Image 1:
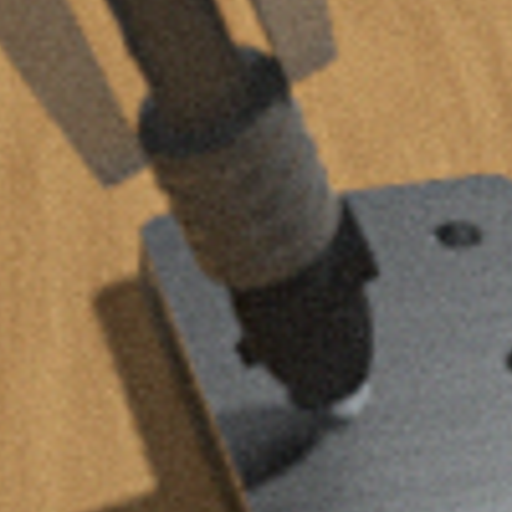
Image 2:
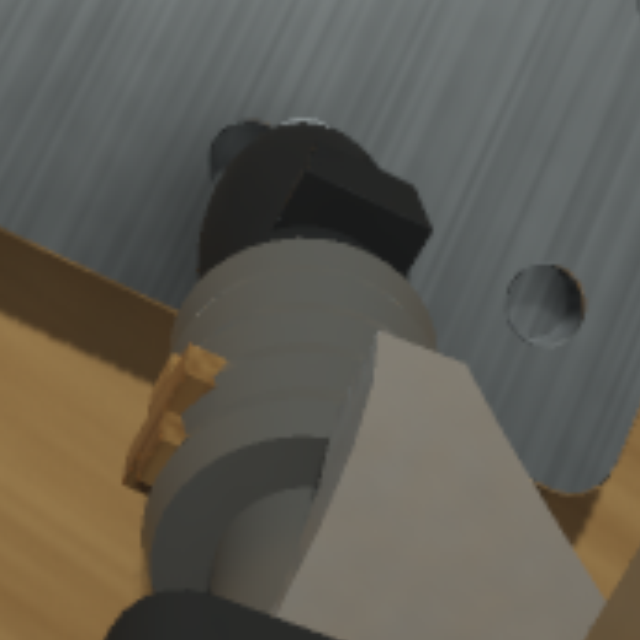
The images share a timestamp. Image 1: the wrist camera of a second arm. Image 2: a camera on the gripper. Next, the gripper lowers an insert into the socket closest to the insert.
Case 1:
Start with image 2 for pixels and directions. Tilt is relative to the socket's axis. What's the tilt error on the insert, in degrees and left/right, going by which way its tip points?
7° right

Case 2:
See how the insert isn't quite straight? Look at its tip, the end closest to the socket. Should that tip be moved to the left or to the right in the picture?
Left

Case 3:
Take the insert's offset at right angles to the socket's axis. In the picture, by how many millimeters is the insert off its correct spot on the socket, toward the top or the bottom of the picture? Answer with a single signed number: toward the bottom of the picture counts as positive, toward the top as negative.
-1.1 mm

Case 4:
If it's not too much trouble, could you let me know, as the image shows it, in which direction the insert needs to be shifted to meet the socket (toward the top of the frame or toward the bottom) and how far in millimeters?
Toward the bottom of the frame, 1.1 mm

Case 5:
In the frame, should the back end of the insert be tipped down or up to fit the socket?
up

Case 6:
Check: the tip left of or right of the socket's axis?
right

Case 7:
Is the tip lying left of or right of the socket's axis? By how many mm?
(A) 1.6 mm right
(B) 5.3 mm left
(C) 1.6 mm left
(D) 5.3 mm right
D
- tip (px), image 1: [343, 398]
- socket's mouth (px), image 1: [314, 392]
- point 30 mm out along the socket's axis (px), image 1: [332, 229]
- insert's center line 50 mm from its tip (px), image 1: [236, 165]
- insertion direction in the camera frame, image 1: [0.00, 0.65, 0.76]
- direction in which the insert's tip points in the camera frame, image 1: [0.39, 0.48, 0.79]
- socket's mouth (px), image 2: [250, 161]
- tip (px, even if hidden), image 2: [302, 151]
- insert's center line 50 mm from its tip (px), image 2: [303, 453]
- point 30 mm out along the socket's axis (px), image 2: [287, 177]
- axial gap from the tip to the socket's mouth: 1.7 mm
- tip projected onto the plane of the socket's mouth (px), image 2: [300, 151]
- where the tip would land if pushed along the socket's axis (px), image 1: [342, 407]

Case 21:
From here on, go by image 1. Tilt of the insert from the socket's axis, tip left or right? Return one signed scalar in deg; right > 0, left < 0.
21

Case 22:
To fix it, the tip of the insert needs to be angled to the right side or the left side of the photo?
It needs to be angled to the left side.
